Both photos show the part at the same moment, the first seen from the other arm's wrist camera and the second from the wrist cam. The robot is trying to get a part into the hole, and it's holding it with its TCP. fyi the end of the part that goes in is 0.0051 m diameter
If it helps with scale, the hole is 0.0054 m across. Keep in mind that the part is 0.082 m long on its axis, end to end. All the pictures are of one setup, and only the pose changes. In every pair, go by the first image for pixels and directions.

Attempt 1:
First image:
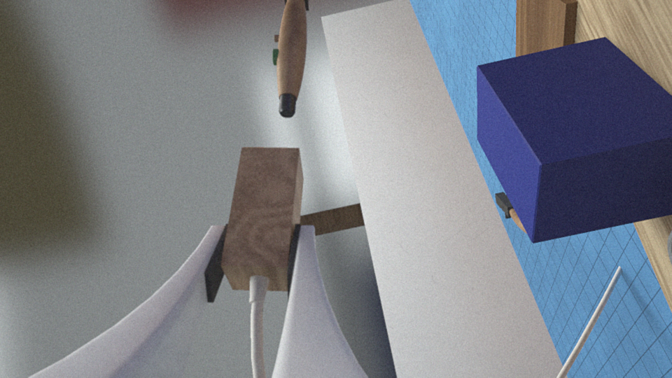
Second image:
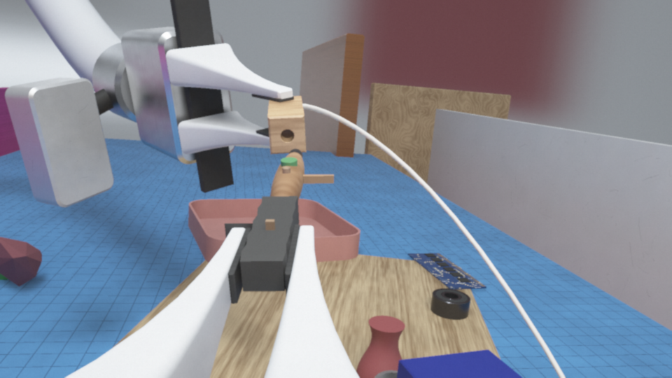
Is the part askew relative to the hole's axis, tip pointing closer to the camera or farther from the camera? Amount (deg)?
6° farther
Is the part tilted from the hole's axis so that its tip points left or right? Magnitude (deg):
2° right
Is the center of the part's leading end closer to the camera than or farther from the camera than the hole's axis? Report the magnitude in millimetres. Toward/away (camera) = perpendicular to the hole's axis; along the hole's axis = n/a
2.5 mm farther
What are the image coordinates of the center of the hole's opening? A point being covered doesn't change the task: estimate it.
(275, 161)
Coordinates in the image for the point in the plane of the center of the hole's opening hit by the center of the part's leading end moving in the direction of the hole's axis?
(280, 167)

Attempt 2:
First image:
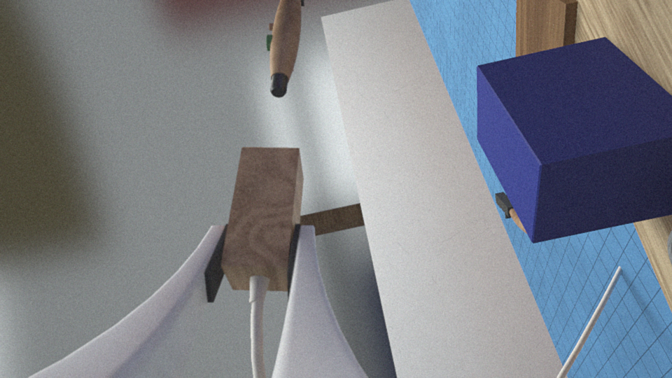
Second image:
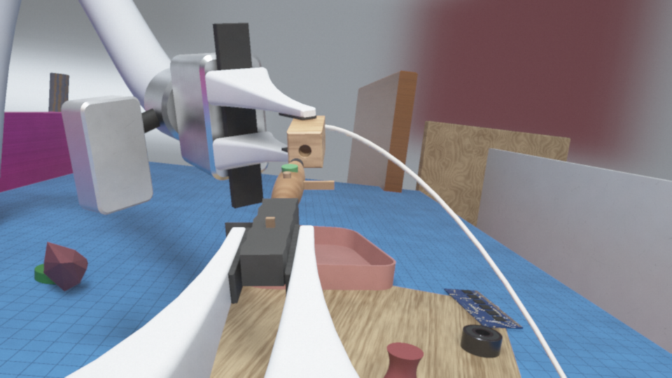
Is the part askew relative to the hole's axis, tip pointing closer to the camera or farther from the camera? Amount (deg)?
0°
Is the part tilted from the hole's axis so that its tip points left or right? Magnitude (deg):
0°
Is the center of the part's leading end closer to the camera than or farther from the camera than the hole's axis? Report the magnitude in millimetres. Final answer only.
0.7 mm closer
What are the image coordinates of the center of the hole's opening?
(275, 161)
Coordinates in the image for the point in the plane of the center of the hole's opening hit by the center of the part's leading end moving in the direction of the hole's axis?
(268, 159)

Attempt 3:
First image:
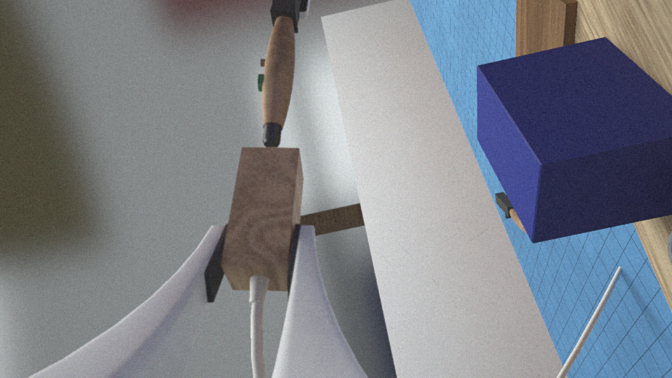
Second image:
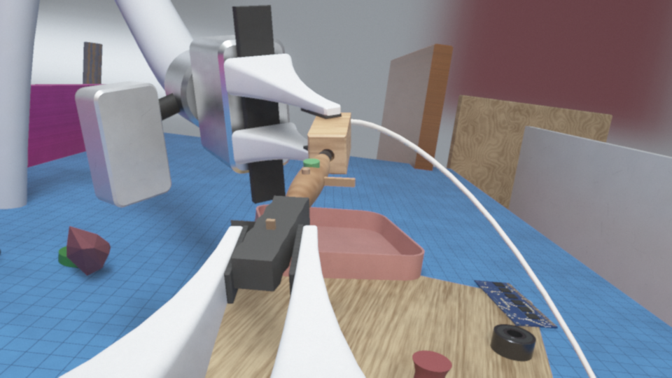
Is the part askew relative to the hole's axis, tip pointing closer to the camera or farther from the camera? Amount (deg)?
5° farther
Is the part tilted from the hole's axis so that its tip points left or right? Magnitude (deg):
1° right
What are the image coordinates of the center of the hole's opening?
(275, 161)
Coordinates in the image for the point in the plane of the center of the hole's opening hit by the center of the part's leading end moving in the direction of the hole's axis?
(268, 161)

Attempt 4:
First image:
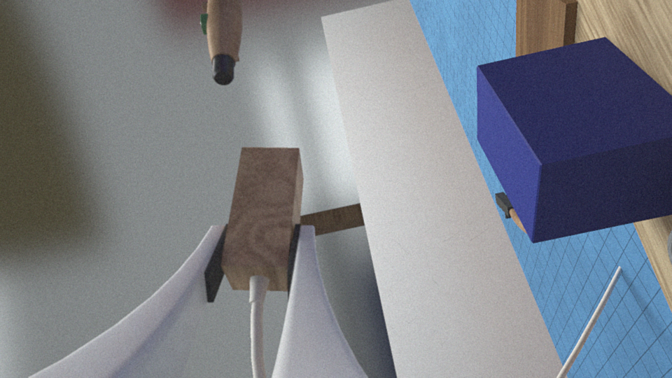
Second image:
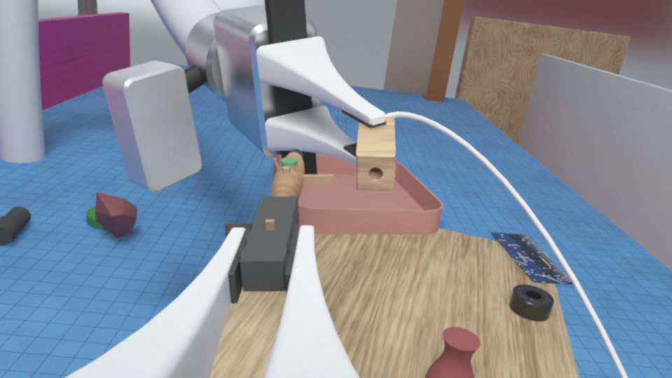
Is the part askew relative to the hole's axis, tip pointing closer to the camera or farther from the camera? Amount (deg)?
6° closer
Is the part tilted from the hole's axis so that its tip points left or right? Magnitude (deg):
8° right
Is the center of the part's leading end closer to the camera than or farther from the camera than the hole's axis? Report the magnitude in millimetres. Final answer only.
25.4 mm closer
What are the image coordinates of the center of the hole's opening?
(275, 161)
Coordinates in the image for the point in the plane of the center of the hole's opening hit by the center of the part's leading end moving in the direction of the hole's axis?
(221, 86)

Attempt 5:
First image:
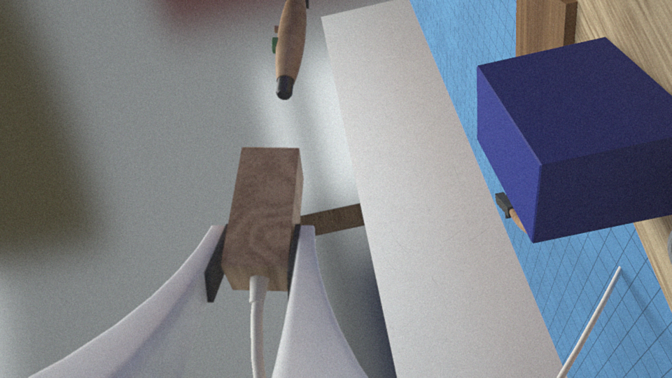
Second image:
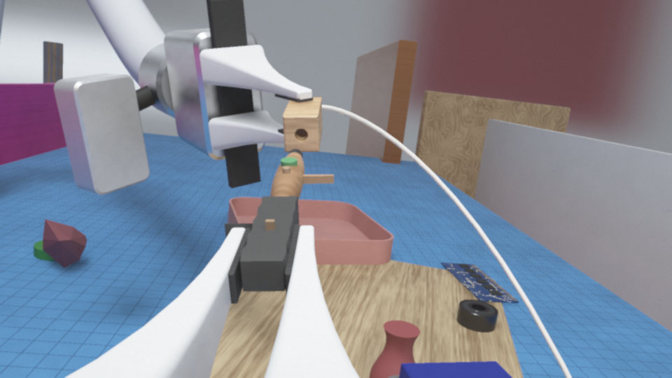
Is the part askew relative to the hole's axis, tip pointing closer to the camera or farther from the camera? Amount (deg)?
0°
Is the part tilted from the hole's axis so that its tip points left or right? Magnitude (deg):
0°
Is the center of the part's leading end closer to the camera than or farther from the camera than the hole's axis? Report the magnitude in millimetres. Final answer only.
0.0 mm
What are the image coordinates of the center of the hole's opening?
(275, 161)
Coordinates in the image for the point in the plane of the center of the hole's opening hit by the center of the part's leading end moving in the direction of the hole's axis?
(275, 161)
